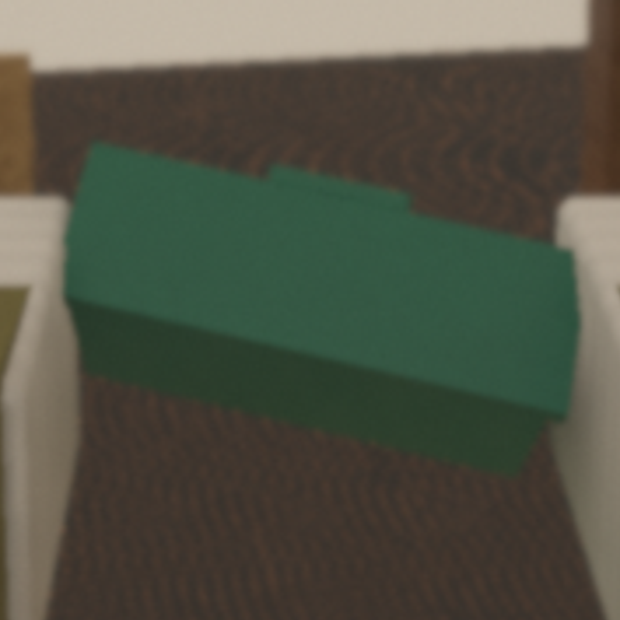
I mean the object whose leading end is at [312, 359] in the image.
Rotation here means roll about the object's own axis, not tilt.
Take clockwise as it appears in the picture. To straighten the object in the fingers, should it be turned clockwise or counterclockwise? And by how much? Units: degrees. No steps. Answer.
Counterclockwise, 13 deg
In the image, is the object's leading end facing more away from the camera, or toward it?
Away
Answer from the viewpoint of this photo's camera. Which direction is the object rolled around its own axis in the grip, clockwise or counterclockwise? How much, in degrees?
Clockwise, 13 deg
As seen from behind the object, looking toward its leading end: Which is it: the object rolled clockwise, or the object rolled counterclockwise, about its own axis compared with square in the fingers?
Clockwise
